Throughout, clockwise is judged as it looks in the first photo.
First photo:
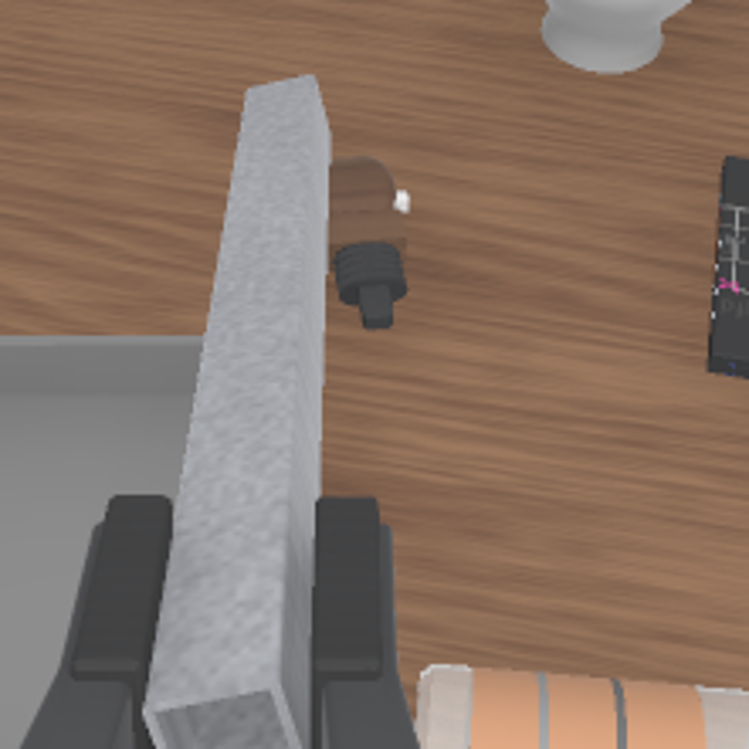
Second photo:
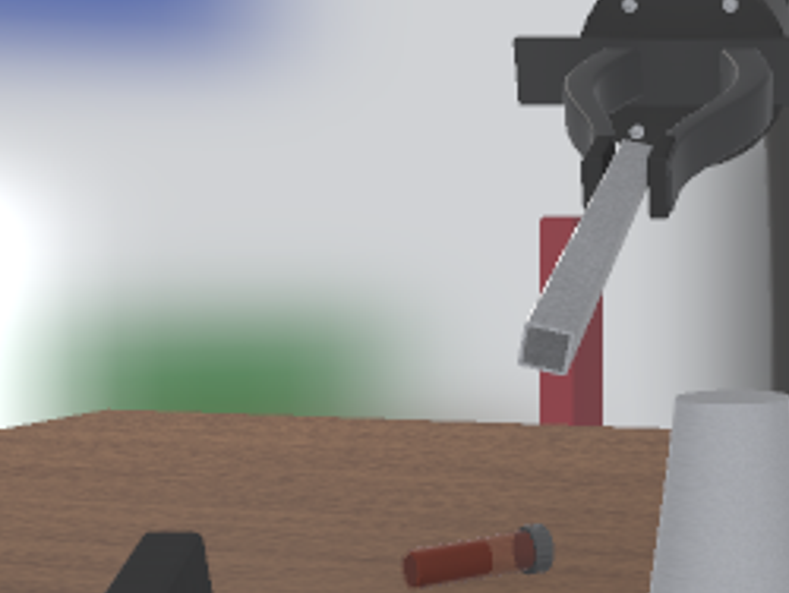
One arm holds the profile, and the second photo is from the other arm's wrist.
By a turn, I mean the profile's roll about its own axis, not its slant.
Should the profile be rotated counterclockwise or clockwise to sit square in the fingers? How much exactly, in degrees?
clockwise, 14°

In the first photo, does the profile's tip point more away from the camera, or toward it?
away
